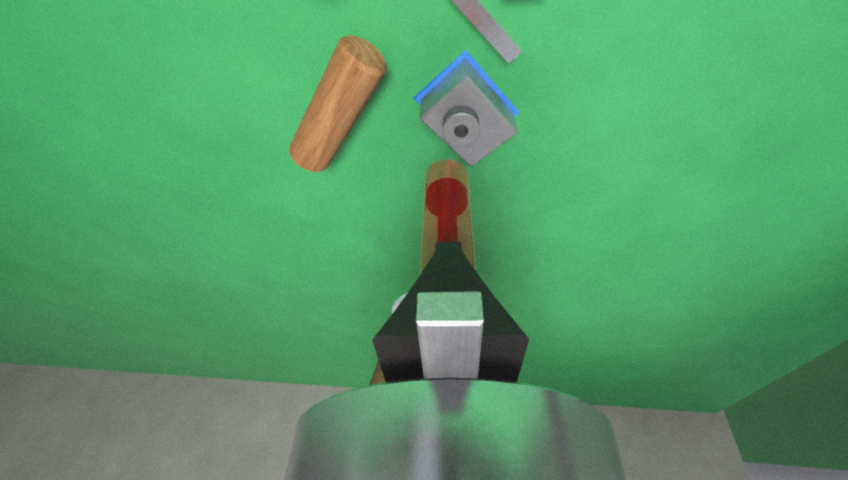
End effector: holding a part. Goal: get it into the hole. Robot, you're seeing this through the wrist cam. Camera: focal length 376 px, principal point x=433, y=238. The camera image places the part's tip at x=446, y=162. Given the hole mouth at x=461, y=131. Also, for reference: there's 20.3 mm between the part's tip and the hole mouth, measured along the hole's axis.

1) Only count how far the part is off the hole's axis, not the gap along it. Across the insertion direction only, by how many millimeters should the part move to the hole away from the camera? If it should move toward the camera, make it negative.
-4.1 mm
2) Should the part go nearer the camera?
Yes
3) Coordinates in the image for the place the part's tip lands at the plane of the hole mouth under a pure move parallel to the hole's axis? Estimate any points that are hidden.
x=446, y=139
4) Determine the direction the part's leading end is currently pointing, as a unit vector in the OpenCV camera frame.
[0.02, -0.72, 0.69]
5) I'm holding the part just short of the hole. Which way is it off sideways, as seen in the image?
Left.
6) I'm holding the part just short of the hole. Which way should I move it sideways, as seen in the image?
Right.
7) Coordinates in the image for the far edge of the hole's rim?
x=461, y=137
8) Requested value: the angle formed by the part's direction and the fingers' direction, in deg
0
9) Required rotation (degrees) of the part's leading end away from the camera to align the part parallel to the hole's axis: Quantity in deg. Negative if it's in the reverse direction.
0
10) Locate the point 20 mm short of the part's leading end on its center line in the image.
x=446, y=189
